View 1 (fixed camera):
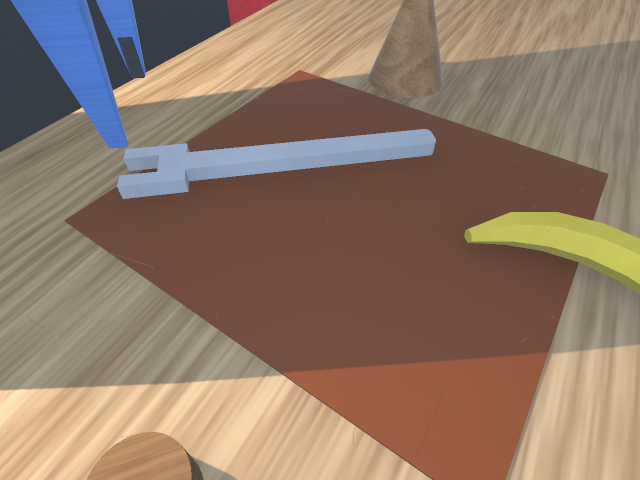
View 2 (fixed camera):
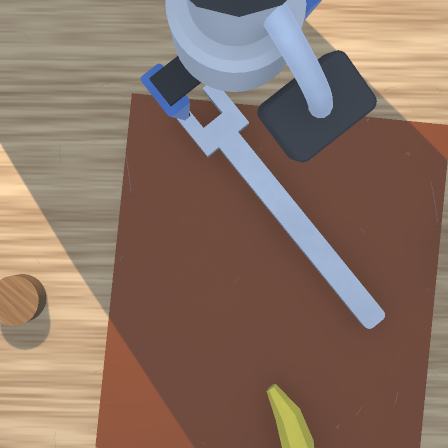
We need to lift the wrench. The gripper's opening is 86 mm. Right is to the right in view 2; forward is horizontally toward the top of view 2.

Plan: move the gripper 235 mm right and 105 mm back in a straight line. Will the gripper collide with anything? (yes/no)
yes
